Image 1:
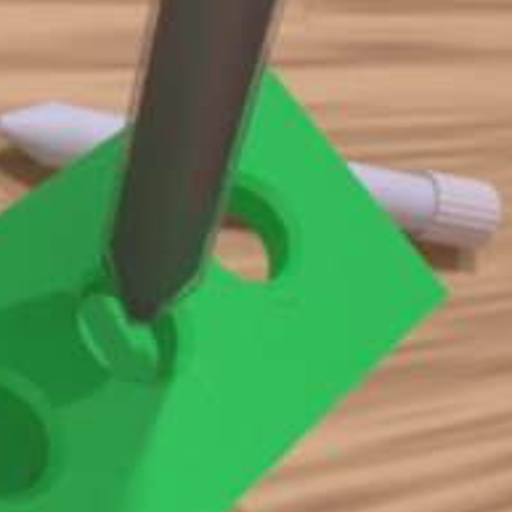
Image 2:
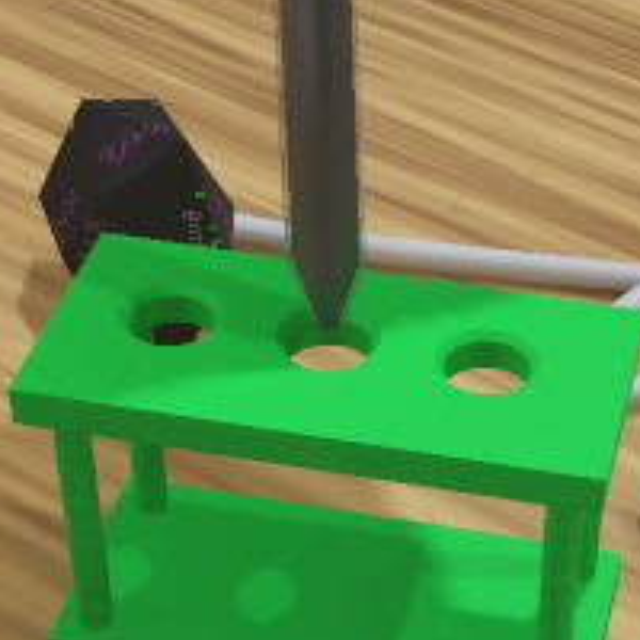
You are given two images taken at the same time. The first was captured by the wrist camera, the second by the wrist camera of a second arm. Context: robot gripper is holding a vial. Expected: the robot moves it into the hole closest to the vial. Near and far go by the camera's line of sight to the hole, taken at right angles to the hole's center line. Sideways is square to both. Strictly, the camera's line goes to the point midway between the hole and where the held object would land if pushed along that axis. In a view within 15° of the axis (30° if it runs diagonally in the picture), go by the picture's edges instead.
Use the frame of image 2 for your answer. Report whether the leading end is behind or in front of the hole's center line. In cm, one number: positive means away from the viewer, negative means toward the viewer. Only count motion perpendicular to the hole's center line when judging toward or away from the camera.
0.0
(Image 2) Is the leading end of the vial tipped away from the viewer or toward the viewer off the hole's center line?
toward
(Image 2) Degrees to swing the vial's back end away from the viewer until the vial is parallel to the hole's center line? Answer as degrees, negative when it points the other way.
-21.0
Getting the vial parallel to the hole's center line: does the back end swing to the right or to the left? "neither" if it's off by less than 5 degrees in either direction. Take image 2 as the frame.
neither
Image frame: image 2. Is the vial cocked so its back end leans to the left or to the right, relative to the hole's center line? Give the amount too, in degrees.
left, 1.1 degrees
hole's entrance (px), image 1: (134, 322)
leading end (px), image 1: (138, 319)
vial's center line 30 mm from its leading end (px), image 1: (192, 101)
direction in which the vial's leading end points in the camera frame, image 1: [-0.24, 0.46, 0.85]
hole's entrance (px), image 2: (328, 337)
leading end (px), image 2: (329, 334)
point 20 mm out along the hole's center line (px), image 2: (325, 209)
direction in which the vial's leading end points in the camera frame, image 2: [0.01, 0.93, 0.38]
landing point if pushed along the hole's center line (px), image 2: (329, 337)
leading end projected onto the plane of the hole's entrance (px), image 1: (135, 321)
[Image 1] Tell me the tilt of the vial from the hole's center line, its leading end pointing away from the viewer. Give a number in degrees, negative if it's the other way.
5.8
